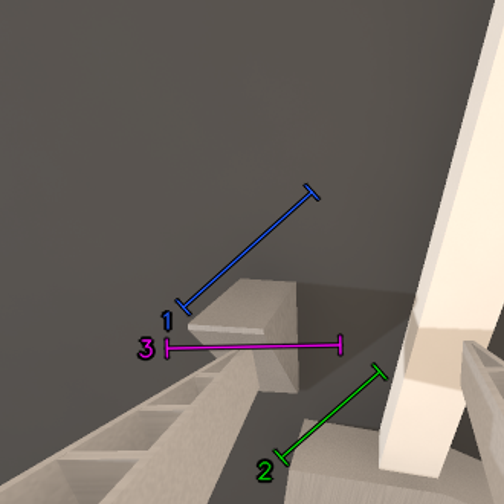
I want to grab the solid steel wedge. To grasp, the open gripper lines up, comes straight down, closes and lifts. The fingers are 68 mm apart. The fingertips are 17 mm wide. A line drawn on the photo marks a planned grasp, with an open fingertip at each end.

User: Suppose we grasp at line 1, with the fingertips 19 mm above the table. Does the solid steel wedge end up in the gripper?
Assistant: No.
